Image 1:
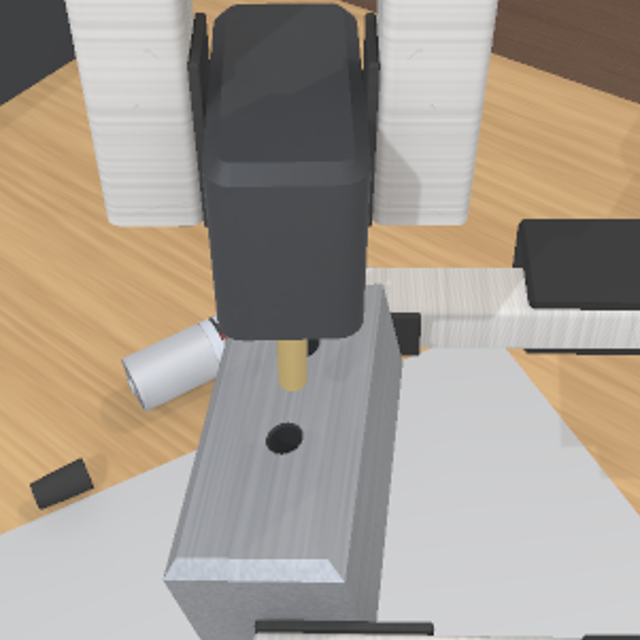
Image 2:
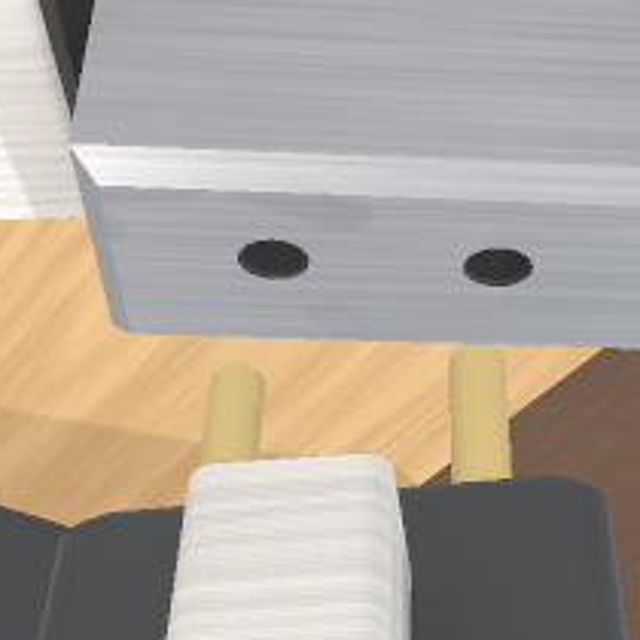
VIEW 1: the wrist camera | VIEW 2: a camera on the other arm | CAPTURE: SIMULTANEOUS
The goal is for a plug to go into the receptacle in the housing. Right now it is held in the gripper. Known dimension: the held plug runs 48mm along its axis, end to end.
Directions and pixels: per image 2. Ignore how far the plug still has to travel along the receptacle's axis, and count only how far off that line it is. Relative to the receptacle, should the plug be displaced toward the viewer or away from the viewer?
Away from the viewer

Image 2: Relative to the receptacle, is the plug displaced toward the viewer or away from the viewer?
Toward the viewer

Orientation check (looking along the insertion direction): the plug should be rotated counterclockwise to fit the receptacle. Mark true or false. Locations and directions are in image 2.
False

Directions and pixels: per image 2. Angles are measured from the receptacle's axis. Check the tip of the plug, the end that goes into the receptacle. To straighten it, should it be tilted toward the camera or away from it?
Toward the camera

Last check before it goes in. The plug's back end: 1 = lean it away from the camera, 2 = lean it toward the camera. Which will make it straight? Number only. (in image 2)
1

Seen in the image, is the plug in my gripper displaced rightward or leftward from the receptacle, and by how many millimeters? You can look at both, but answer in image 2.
Leftward, 2.1 mm

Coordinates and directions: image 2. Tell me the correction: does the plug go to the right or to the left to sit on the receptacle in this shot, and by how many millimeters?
To the right, 2.1 millimeters

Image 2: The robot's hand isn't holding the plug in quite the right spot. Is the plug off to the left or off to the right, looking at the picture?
It's off to the left.
